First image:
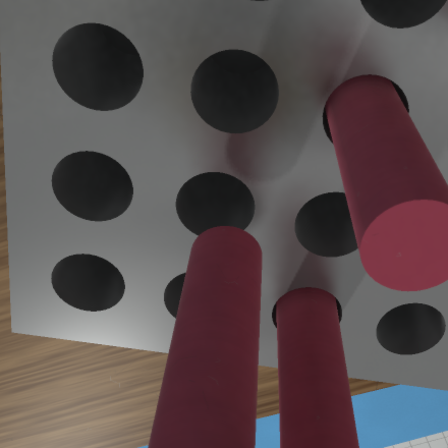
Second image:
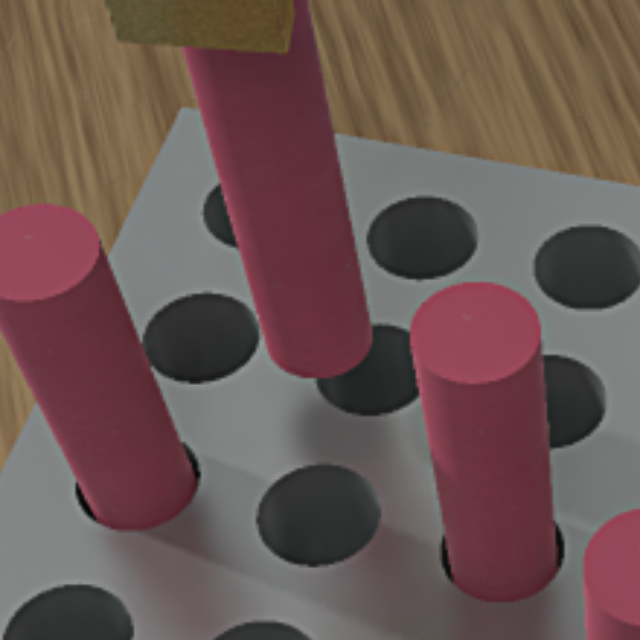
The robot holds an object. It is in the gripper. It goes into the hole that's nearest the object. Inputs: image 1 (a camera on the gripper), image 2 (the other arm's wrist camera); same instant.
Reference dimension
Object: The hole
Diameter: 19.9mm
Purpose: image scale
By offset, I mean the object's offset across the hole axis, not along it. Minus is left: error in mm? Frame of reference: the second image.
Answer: -7.5 mm

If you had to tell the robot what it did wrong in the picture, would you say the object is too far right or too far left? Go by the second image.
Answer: I'd say it's too far left.

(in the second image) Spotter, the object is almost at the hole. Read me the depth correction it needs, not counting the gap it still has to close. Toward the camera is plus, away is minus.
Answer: -1.1 mm

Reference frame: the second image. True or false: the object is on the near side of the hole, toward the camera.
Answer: True
